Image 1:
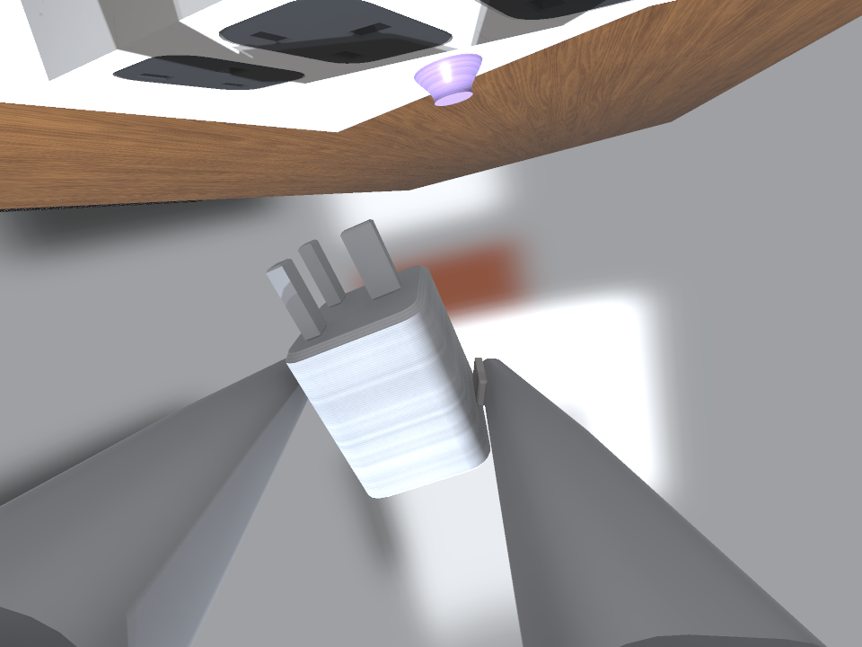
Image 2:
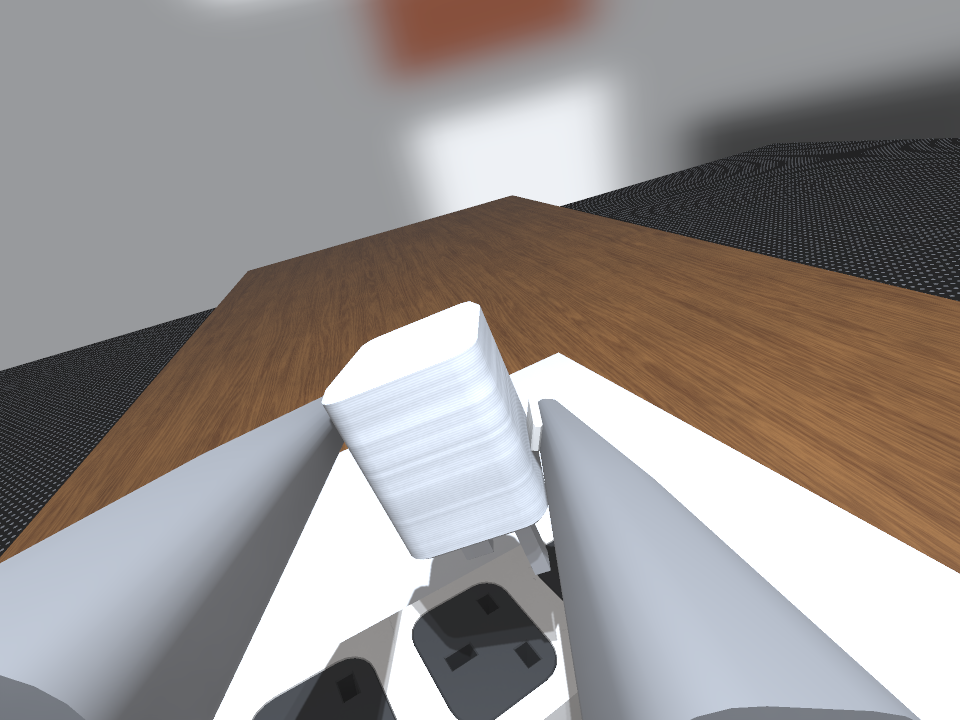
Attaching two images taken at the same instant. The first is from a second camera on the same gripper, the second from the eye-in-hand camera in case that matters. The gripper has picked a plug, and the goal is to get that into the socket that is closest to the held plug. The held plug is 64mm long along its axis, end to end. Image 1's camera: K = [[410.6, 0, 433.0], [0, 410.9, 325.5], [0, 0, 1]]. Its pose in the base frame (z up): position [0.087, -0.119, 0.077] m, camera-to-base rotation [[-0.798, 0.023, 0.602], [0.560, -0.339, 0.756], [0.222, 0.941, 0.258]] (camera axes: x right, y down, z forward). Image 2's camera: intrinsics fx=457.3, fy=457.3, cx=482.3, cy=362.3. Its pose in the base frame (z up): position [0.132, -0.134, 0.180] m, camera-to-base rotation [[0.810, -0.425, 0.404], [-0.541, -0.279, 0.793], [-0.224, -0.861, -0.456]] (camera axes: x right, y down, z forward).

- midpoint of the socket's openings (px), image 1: (343, 38)
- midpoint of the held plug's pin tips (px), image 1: (328, 237)
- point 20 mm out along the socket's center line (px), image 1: (355, 144)
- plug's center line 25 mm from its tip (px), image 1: (373, 326)
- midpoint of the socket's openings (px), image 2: (481, 642)
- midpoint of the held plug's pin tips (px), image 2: (506, 544)
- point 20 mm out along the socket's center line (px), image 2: (478, 595)
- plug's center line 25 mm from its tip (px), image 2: (471, 473)
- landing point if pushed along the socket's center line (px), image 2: (510, 645)
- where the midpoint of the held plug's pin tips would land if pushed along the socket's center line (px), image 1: (298, 40)
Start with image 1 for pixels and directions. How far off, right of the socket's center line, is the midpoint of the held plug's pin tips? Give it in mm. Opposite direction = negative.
-9.1
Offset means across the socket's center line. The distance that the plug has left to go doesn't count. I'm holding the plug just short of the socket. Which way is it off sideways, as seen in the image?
Left.
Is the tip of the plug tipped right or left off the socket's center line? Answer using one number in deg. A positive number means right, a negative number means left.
-19
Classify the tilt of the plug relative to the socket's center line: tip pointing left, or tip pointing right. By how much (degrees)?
19° left
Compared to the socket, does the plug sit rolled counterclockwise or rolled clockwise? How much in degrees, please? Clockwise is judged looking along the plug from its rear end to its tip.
33° clockwise
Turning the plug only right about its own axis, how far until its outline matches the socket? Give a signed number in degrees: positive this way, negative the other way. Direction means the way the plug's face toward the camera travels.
-33
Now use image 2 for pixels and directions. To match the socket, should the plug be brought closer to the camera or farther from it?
Farther
